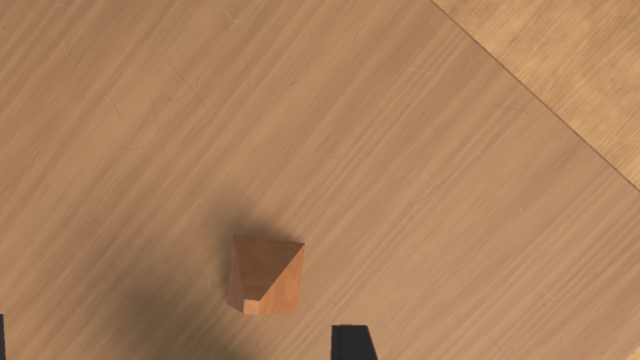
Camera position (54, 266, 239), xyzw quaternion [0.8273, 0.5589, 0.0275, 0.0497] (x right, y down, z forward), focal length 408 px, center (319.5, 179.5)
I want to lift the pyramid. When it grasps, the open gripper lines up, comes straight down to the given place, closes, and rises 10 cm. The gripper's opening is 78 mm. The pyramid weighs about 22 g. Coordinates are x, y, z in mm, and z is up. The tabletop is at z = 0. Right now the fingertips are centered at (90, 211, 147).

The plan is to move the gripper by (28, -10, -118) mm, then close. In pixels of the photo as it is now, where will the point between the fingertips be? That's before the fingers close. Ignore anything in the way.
(256, 290)

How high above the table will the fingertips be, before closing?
29 mm

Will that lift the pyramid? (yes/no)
yes

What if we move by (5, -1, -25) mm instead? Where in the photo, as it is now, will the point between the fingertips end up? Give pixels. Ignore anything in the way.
(204, 329)

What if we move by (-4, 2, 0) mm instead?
(170, 342)

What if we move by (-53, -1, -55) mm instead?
(162, 146)

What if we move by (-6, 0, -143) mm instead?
(256, 216)

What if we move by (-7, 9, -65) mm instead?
(243, 245)
